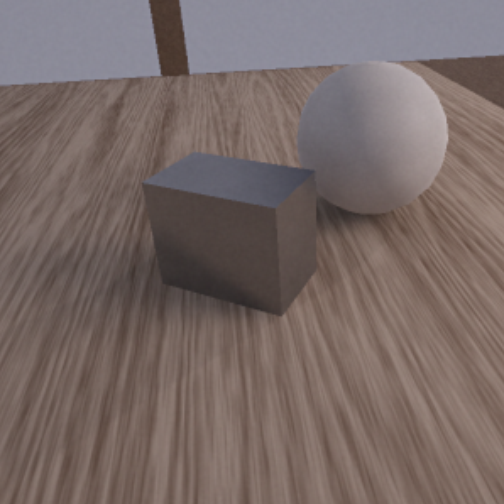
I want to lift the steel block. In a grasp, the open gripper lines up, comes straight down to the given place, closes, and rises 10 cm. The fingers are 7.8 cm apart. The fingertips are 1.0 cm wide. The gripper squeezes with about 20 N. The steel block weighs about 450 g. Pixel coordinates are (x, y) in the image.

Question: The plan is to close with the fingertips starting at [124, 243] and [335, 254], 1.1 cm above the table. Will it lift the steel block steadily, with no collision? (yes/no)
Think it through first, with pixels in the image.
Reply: Way in: clear.
The fingers overlap it by 2.9 cm from their tips.
Width at the pads: 5.2 cm
Once gripped, the pads press on it about 15° from head-on.
Weight: about 450 g
Center of mass: [235, 229], 0.1 cm horizontally from the middle of where it's gripped
The pads can hold that.
Answer: yes
